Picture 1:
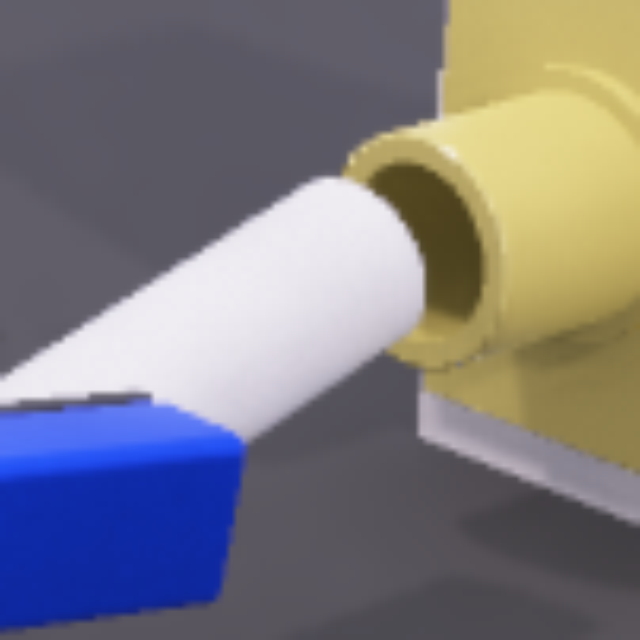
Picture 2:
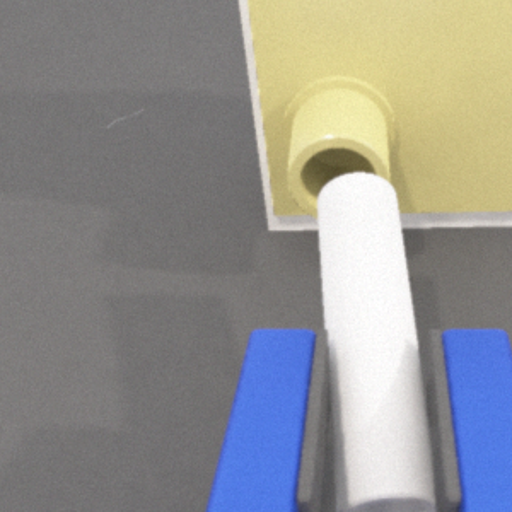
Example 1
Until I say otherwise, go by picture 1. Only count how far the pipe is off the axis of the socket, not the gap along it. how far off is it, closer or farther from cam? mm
closer, 5 mm

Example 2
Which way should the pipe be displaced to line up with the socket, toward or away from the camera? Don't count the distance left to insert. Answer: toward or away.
away

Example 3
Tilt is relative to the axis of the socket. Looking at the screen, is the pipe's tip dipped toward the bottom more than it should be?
No

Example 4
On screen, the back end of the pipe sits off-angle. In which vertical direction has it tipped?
Down

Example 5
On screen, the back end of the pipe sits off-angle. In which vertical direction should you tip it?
Up

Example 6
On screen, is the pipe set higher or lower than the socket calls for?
higher

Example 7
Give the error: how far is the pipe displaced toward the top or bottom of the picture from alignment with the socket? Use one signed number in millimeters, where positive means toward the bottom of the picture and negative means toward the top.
-1 mm

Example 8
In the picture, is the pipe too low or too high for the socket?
It's too high in the picture.
